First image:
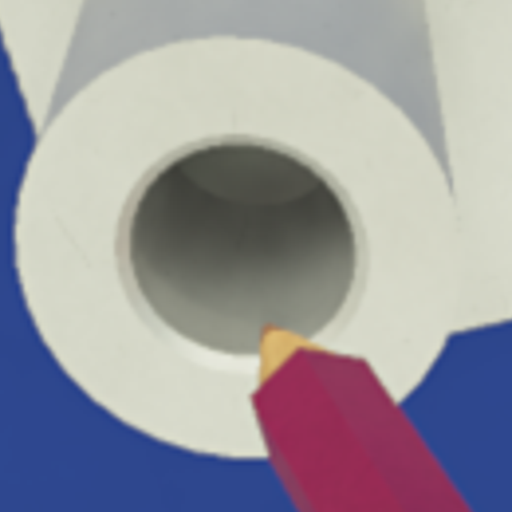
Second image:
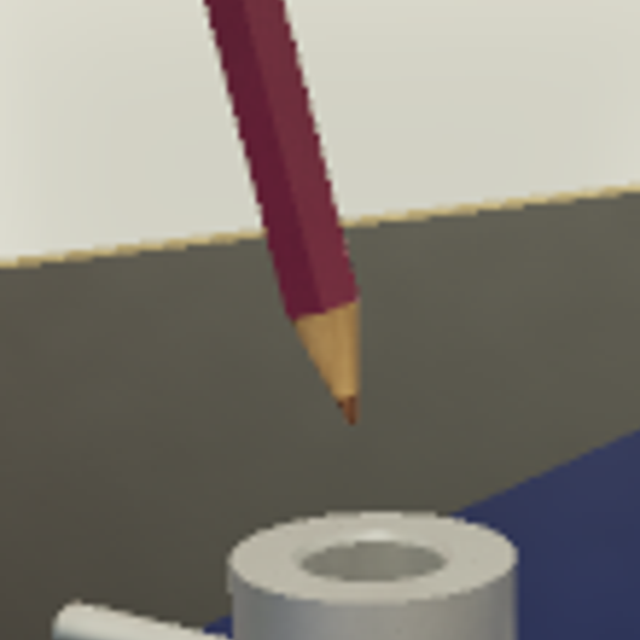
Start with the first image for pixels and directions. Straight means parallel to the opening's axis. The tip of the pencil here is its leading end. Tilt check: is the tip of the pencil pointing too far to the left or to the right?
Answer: left
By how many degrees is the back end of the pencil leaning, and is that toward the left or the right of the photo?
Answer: 15°, toward the right.
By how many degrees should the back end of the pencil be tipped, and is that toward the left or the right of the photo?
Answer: 15°, toward the left.
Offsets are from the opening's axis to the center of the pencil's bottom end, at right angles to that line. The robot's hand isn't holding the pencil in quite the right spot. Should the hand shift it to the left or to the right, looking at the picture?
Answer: It should shift it to the left.
